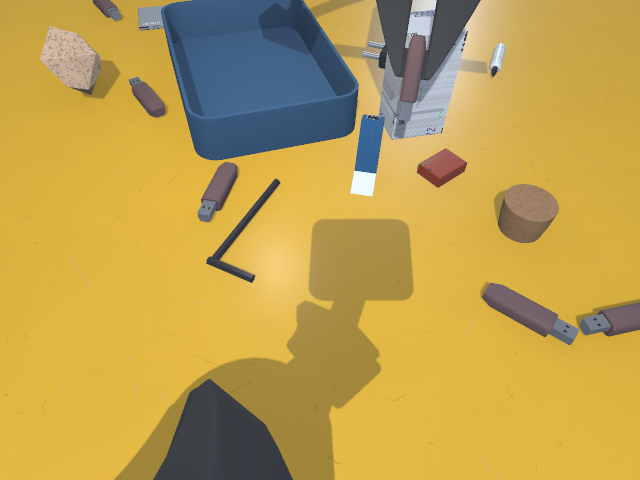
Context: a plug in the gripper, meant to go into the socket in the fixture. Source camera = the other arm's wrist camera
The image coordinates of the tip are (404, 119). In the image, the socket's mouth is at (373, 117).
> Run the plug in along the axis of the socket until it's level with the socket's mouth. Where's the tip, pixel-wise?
(403, 125)

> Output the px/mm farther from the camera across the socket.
0.3

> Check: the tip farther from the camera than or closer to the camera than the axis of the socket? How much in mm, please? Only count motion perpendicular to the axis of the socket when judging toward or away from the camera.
Hard to tell from this view: somewhere between 19.0 mm closer and 5.0 mm closer. I'd look again from closer, or from another side.

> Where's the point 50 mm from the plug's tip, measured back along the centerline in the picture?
(419, 35)

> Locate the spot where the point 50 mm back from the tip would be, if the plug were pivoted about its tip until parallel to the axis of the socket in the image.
(418, 35)

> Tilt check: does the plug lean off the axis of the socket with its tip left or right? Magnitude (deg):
left, 0.2°

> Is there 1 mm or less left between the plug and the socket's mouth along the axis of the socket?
no

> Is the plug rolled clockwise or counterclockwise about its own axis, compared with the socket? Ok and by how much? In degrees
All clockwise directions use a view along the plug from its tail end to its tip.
Hard to tell from this view: probably between 6.0° clockwise and 32.0° counterclockwise. I'd look again from closer, or from another side.

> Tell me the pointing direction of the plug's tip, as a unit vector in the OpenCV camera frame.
[-0.10, 0.88, 0.46]

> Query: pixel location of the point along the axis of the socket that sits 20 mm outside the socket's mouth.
(377, 87)
